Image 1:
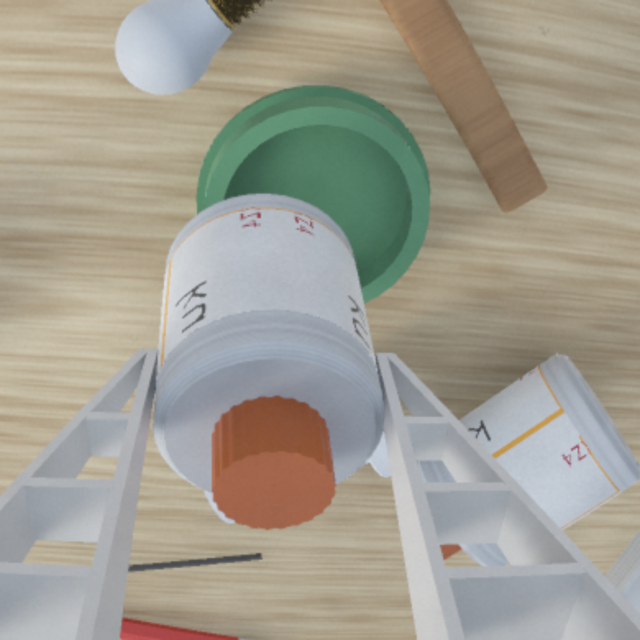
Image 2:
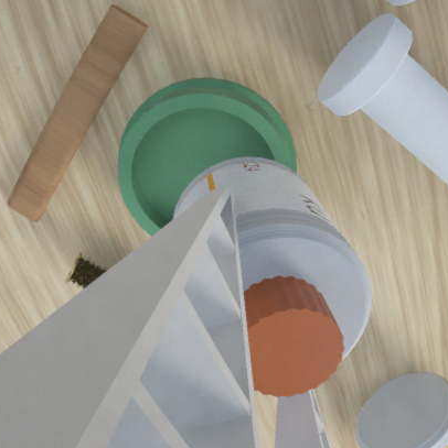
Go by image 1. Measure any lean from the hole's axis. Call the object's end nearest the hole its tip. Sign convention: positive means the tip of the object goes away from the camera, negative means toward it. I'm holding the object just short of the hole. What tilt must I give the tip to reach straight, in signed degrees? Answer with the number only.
9.6
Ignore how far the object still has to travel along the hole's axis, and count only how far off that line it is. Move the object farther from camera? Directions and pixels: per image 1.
No
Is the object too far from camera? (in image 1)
Yes
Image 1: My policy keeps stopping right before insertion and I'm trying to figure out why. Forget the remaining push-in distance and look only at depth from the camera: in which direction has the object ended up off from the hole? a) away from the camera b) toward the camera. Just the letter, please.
a
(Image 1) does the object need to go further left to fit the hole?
no
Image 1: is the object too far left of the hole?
yes
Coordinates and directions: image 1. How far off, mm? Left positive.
14.1 mm
